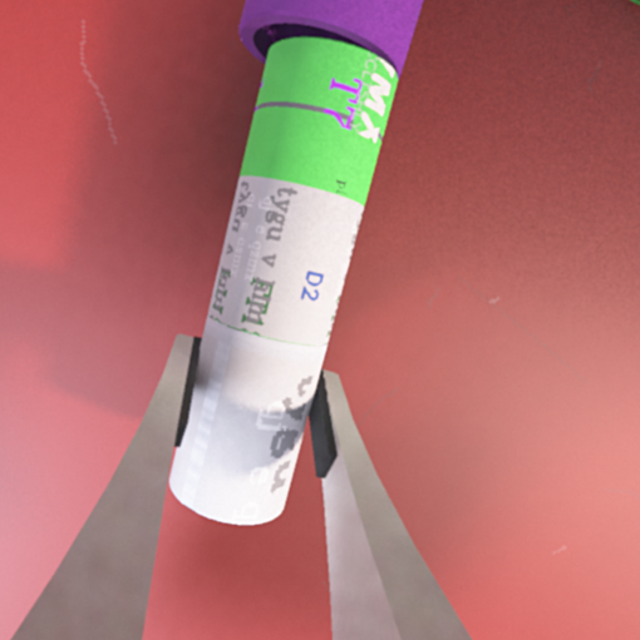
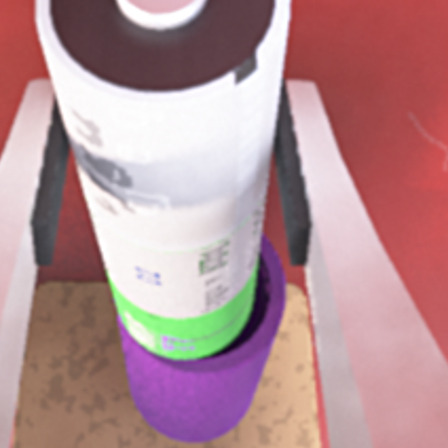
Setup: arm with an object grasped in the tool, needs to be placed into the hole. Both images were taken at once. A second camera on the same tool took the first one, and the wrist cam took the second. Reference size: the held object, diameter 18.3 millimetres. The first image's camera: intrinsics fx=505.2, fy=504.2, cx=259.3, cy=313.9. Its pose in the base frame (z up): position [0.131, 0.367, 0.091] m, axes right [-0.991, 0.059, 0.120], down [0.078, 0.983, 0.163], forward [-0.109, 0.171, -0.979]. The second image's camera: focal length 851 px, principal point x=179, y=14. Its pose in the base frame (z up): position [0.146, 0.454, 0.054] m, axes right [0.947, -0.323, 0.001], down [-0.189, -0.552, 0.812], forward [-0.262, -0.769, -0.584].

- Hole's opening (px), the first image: x=318, y=58
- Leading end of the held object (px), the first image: x=332, y=66
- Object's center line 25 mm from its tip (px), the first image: x=289, y=241
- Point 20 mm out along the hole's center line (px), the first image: x=278, y=199
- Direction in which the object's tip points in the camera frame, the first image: [0.24, -0.96, -0.14]
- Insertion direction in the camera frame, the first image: [0.27, -0.95, -0.13]
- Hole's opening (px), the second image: x=200, y=285
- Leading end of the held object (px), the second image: x=184, y=288
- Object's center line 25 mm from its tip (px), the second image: x=178, y=214
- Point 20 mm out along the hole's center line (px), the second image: x=206, y=229
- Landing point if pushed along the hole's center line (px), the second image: x=184, y=289
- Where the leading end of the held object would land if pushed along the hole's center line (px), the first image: x=333, y=62
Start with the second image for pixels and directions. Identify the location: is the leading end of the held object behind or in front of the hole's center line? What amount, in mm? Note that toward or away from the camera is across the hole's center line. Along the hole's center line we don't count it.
1 mm in front
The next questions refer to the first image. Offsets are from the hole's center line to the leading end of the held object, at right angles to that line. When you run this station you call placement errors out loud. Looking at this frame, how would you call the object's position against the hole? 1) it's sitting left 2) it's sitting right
2
